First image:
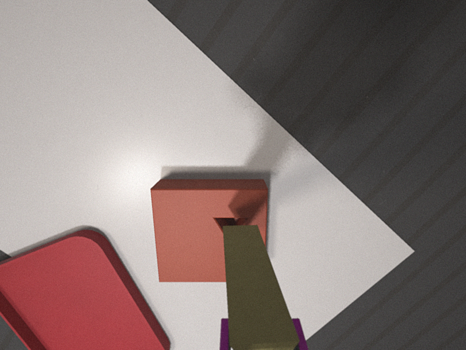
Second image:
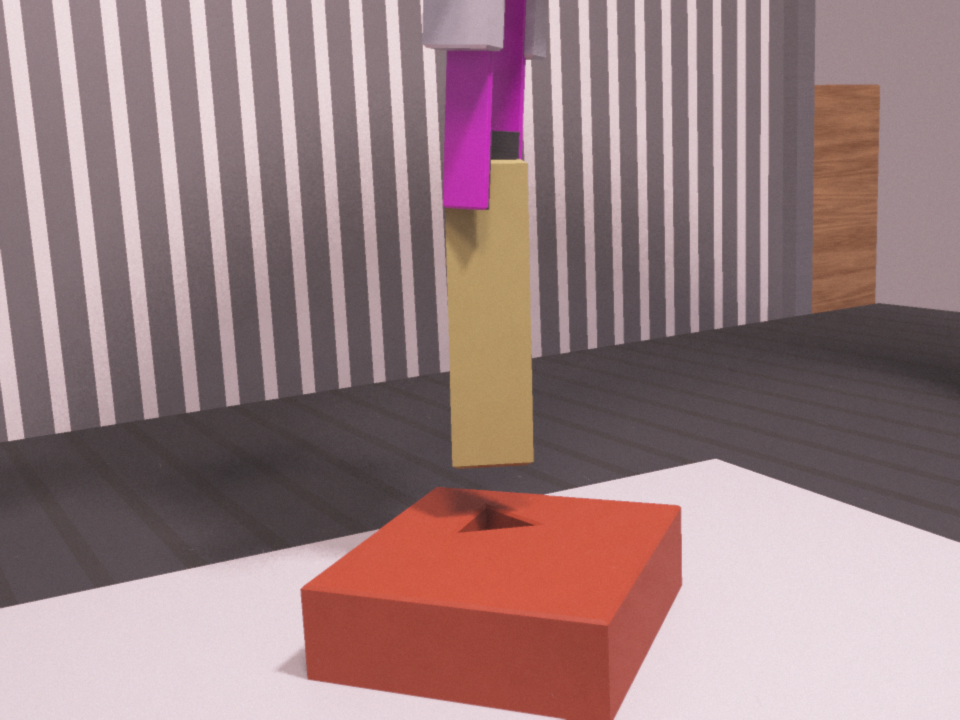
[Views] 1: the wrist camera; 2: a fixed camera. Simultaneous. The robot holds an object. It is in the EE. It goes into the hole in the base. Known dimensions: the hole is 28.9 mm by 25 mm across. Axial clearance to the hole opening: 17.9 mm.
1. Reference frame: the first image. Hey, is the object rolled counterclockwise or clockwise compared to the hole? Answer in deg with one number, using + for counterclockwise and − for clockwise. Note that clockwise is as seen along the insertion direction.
0
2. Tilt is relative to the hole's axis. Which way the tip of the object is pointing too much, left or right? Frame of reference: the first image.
It points too much to the left.
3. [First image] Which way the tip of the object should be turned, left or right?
It should be turned to the right.
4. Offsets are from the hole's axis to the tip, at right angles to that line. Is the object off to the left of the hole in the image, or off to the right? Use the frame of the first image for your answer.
It's off to the right.
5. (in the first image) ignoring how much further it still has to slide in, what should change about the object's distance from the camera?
make it farther
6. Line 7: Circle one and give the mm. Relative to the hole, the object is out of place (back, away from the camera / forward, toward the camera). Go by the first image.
Forward, toward the camera, 3.2 mm
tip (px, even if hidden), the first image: (239,233)
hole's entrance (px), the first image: (231,227)
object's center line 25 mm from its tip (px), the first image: (243,251)
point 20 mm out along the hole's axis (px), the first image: (230,238)
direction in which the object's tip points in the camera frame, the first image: [-0.07, -0.26, 0.96]
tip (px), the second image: (489,462)
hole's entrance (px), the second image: (493,520)
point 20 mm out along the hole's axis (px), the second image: (490,463)
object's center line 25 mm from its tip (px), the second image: (487,391)
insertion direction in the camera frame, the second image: [0.05, 0.98, 0.18]
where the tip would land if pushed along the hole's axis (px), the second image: (491,512)
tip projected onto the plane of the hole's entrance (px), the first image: (239,223)
